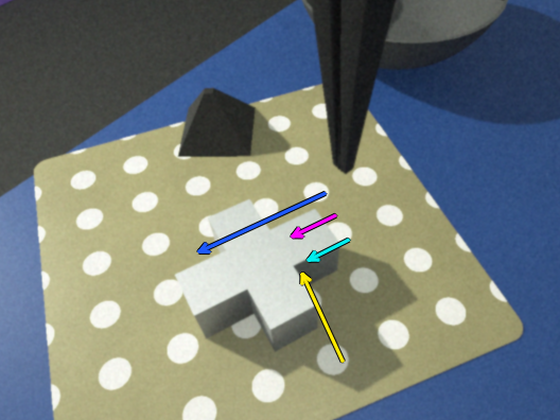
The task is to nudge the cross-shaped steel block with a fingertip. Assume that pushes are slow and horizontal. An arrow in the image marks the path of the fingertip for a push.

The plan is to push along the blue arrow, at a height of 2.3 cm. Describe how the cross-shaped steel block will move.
It slides, and turns counterclockwise by about 45° (seen from above).
